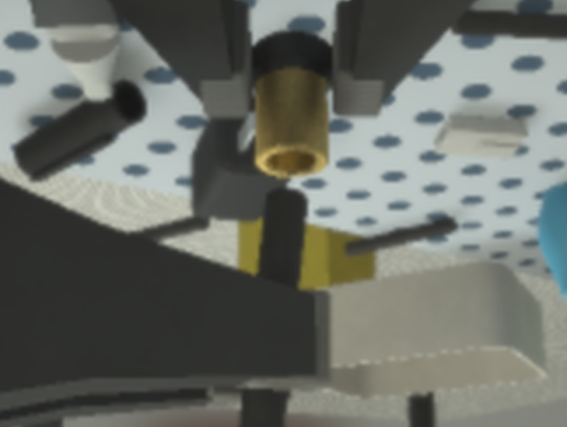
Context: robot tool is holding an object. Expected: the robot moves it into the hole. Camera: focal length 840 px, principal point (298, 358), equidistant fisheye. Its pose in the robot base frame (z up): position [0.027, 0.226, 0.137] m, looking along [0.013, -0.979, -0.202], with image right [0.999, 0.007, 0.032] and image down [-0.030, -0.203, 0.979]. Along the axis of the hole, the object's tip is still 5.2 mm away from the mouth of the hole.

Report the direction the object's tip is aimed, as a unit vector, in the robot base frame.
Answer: [0.14, 0.06, -0.99]
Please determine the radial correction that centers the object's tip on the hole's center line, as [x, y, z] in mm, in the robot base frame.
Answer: [0.7, 1.3, 0.0]
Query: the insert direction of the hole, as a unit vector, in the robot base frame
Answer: [0.03, -0.01, -1.00]
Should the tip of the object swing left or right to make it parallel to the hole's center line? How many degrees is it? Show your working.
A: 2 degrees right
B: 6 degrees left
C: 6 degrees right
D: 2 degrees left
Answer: Tip at (287, 193)
30 mm back along its center line: (268, 363)
If it were straight, that would be at (287, 362)
The difference has a component of 19.3 px left
At about 6.06 px/mm, that's 19.3 / 6.06 = 3.2 mm
Its tail end leans asin(3.2 / 30) = 6° that way, so its tip points right
Final answer: B
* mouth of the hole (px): (292, 163)
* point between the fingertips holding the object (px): (302, 352)
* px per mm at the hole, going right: 5.7
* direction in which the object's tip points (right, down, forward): [0.10, -0.98, 0.15]
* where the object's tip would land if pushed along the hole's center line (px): (287, 166)
